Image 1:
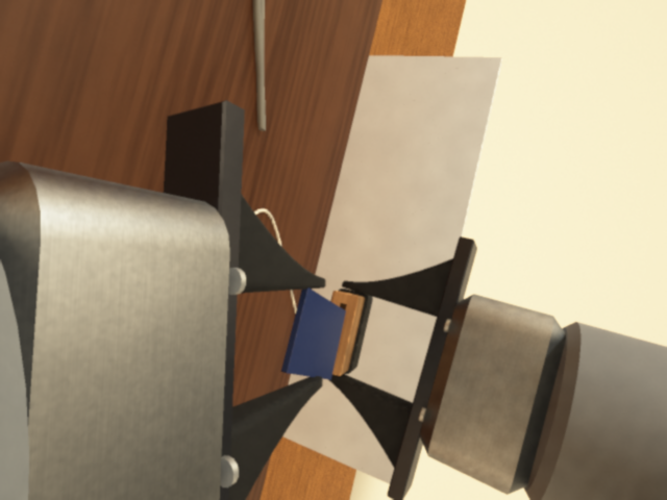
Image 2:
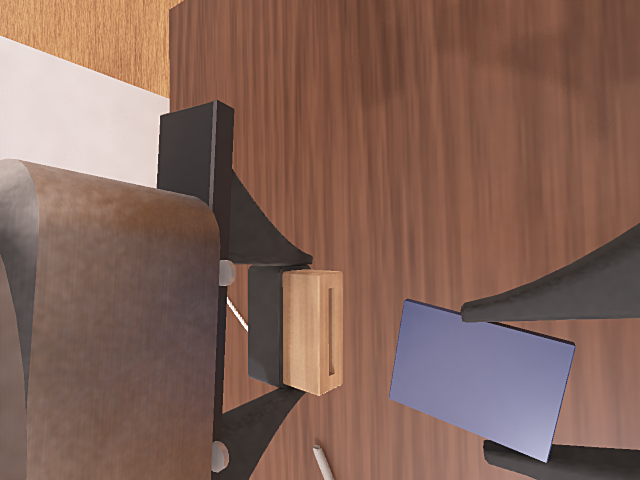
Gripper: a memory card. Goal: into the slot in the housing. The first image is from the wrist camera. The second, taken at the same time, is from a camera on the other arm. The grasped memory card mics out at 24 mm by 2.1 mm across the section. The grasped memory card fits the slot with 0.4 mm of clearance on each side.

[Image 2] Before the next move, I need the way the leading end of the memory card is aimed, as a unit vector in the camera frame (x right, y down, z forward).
[-0.86, -0.18, 0.48]

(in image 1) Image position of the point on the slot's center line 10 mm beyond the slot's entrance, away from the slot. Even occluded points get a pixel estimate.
(330, 334)

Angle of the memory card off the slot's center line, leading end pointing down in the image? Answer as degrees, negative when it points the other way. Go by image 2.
-7

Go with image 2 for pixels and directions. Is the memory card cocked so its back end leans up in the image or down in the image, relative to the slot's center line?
Down

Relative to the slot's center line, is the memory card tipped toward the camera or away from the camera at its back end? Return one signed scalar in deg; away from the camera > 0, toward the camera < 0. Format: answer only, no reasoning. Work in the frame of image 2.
13

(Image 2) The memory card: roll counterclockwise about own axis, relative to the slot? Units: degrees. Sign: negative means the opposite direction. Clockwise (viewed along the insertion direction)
5

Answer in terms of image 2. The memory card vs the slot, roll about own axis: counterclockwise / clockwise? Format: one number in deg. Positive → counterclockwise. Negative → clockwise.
5

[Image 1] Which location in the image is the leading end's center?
(336, 344)

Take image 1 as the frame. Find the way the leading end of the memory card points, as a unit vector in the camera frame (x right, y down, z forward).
[0.37, 0.35, 0.86]

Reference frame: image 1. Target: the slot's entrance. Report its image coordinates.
(336, 332)

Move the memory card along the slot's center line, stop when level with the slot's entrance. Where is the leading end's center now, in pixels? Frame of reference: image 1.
(350, 338)

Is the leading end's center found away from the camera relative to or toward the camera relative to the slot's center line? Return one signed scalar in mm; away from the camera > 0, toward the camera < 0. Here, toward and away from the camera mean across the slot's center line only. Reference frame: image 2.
-6.1

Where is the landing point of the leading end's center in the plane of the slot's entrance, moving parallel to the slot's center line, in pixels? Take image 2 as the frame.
(317, 332)

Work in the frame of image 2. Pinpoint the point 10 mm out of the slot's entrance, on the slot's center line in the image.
(361, 337)

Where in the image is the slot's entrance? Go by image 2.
(331, 331)

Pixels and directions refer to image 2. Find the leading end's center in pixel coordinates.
(397, 348)

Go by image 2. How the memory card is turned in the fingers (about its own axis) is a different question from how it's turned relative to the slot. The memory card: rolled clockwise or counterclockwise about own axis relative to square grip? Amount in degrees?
Clockwise, 5°

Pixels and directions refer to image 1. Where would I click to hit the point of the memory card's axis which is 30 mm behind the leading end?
(298, 329)

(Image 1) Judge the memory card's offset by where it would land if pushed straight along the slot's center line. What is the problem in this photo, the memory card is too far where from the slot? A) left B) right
B

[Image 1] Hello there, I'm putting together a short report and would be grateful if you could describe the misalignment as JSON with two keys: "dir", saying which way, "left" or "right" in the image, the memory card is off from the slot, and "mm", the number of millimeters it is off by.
{"dir": "right", "mm": 5.8}
